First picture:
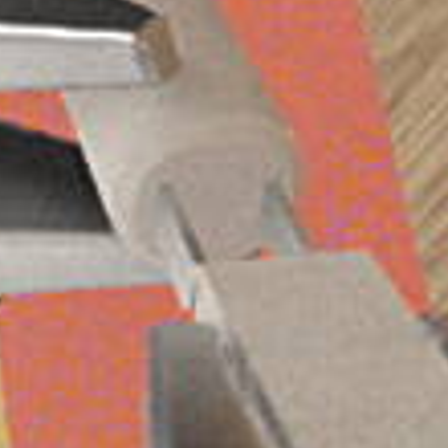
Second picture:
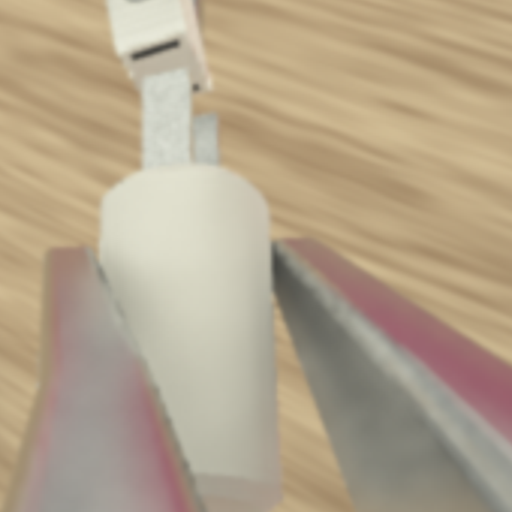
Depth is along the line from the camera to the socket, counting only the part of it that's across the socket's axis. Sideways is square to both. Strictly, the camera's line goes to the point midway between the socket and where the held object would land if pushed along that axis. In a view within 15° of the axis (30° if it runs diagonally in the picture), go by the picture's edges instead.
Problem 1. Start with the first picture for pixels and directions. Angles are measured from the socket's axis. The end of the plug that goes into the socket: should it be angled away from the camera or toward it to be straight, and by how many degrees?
Toward the camera, 9°
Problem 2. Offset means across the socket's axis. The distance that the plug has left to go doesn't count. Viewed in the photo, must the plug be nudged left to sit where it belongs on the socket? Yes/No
No
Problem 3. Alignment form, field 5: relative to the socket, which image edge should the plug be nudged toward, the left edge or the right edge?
Right edge
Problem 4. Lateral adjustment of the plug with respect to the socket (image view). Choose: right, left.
Right
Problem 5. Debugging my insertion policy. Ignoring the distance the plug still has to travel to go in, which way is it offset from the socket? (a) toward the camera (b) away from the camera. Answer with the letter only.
b
